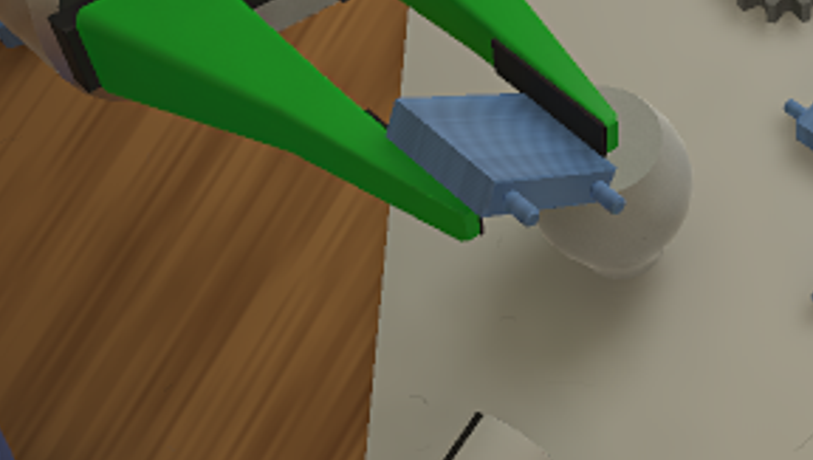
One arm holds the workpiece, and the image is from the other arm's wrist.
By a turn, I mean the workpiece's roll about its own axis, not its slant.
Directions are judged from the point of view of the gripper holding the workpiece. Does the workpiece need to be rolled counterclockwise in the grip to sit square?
no

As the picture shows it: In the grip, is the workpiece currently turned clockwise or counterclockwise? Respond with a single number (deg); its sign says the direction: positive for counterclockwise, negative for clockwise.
-27.9

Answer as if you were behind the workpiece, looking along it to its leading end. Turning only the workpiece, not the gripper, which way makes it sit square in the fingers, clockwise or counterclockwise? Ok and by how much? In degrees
27.9° clockwise

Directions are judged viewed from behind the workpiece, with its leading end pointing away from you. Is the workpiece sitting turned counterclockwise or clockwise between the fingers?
counterclockwise
